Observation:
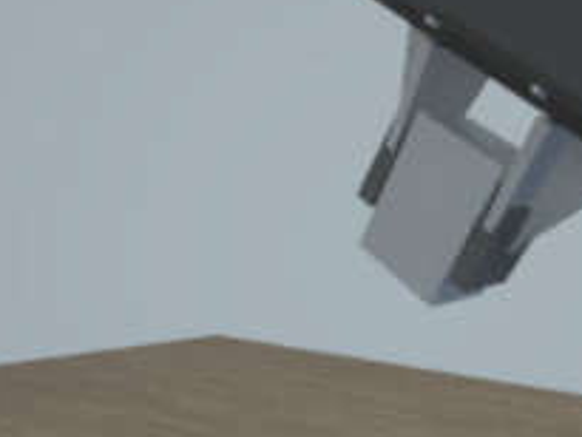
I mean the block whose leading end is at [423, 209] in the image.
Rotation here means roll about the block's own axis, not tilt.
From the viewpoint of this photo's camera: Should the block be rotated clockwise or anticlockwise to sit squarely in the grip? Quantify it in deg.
3° clockwise
